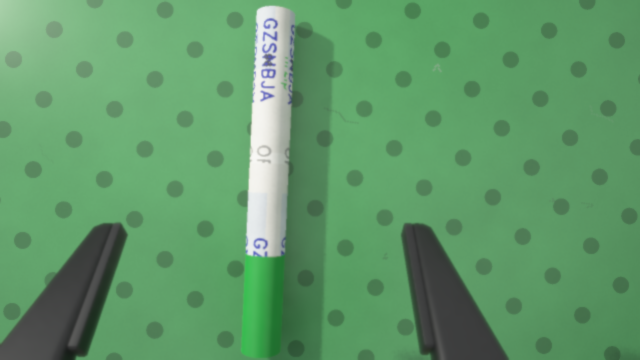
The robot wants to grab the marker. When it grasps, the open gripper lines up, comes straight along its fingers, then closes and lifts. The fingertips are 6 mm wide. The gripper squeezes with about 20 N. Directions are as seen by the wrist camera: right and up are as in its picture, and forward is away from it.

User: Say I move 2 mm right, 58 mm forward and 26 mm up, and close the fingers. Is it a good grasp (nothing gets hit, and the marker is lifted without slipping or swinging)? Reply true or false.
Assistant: true
